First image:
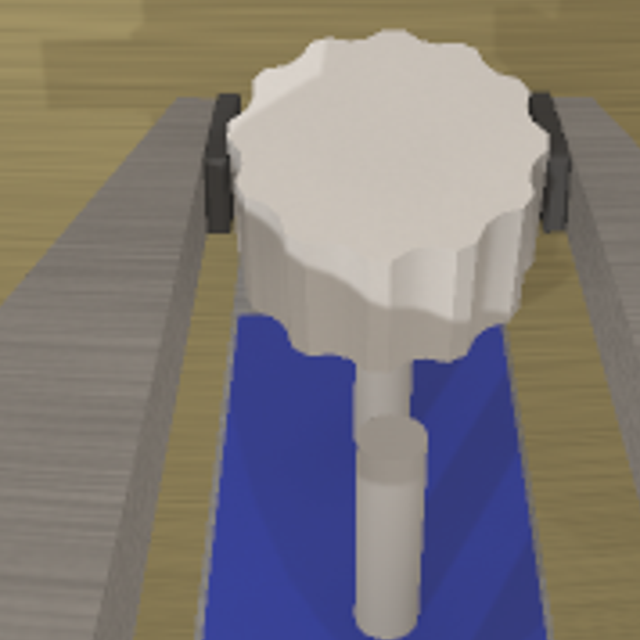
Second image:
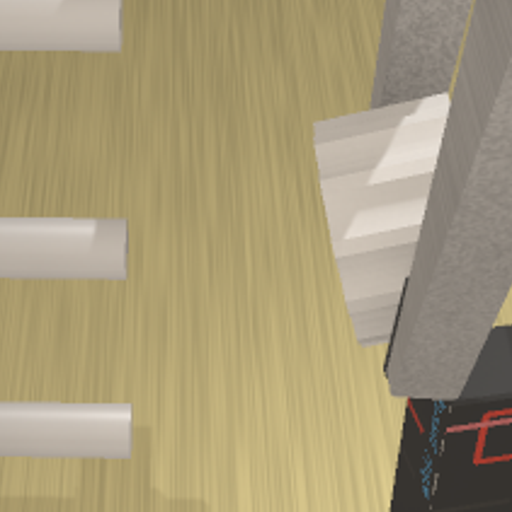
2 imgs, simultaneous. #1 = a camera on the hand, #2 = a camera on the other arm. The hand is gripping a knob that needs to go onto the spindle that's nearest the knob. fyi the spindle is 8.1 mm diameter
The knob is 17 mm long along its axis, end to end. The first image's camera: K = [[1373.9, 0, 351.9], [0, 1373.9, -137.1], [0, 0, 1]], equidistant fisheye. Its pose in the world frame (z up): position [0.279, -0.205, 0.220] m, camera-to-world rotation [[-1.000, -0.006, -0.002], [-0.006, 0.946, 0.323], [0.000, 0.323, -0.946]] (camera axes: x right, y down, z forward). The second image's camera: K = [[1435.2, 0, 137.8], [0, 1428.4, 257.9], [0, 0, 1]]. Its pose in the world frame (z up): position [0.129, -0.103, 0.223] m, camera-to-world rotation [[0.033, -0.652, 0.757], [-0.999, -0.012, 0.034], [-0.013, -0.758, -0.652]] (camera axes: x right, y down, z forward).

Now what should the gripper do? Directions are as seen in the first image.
Swing the knob's tail end 16° away from the camera, pivoting on its leading end. Move the knob 1.3 mm right and 1.7 mm away from the camera. Then slide it straight on.
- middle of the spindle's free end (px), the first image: (392, 437)
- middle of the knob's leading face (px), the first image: (385, 252)
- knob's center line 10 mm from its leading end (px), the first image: (386, 188)
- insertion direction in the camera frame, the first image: [-0.01, 0.95, 0.32]
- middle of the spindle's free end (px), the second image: (126, 249)
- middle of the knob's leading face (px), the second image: (338, 235)
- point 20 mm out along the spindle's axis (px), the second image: (278, 250)
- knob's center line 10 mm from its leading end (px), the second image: (414, 219)
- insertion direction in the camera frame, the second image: [-1.00, -0.01, 0.03]
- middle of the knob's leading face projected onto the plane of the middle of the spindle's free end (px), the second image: (126, 232)
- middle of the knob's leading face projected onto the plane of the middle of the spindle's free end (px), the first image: (380, 447)
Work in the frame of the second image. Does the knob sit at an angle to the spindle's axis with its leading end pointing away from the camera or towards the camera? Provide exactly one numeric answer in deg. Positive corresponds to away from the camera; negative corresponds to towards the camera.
10
